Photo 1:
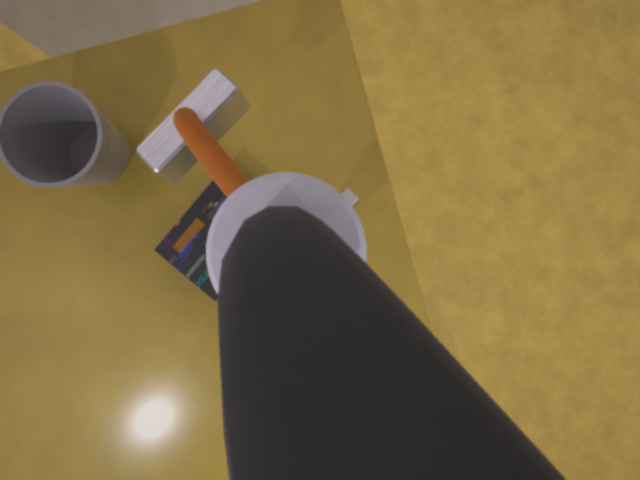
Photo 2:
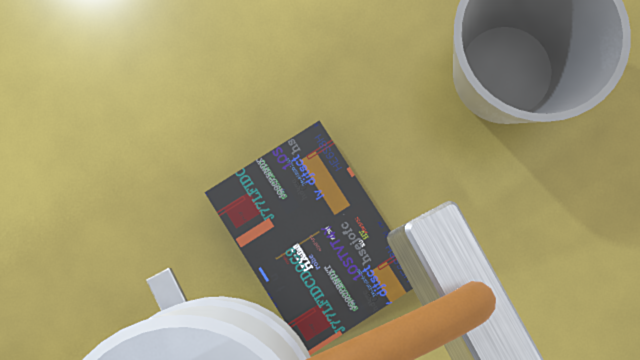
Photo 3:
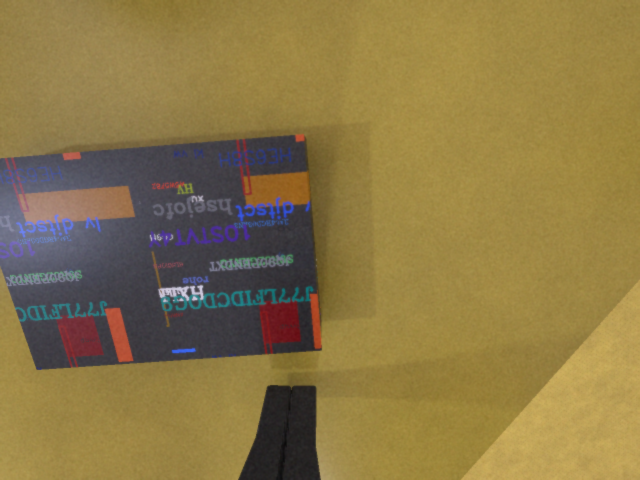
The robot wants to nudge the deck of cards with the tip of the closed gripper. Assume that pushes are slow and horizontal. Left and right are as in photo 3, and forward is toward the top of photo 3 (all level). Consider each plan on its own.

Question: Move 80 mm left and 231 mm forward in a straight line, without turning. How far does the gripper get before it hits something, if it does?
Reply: About 22 mm

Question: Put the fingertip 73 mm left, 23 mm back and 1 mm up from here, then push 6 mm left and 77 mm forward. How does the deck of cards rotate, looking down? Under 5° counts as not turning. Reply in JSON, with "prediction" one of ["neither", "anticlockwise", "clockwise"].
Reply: {"prediction": "clockwise"}

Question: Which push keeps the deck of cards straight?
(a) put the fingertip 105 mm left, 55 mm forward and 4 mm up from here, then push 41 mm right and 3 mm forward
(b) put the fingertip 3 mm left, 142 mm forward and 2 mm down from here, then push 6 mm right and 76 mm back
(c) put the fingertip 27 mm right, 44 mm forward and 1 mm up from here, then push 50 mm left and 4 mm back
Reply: (a)

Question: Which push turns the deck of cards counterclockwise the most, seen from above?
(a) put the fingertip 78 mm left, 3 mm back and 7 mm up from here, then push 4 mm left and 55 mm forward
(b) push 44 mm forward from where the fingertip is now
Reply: (b)
